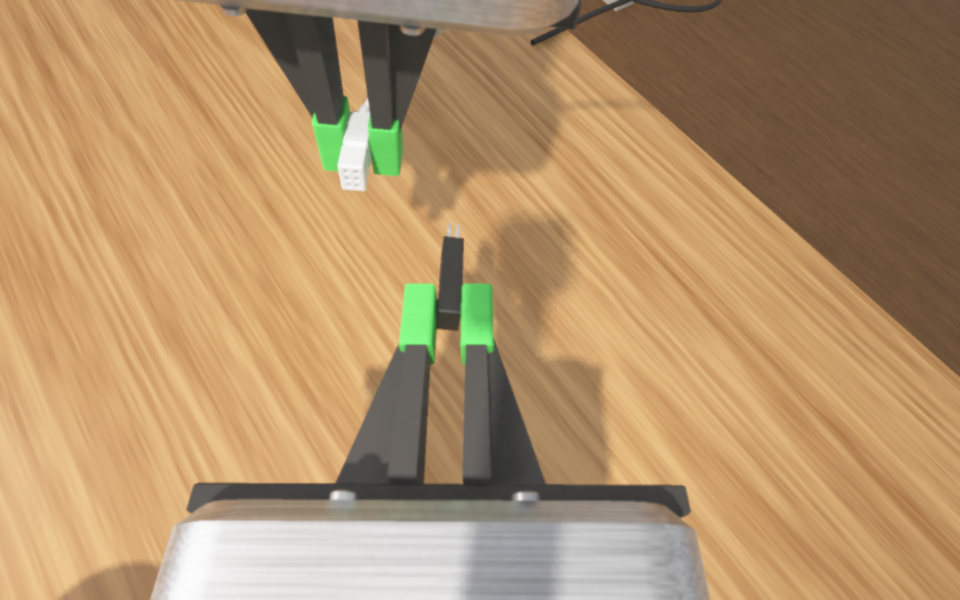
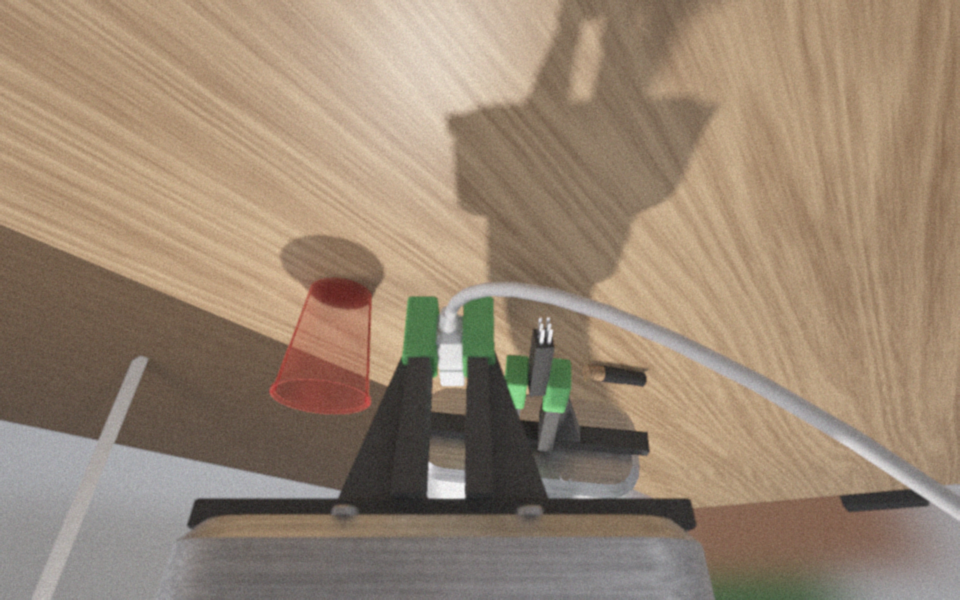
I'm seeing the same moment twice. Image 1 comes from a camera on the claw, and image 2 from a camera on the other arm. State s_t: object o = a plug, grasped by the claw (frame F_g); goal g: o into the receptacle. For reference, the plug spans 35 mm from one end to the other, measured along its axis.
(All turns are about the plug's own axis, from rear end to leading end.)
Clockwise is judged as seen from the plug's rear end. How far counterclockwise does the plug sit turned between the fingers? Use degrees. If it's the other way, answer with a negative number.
-9
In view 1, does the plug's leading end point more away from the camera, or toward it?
Away
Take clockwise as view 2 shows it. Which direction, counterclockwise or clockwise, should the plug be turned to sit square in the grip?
Clockwise
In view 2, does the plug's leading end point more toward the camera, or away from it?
Toward
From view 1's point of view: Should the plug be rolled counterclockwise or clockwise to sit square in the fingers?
Counterclockwise
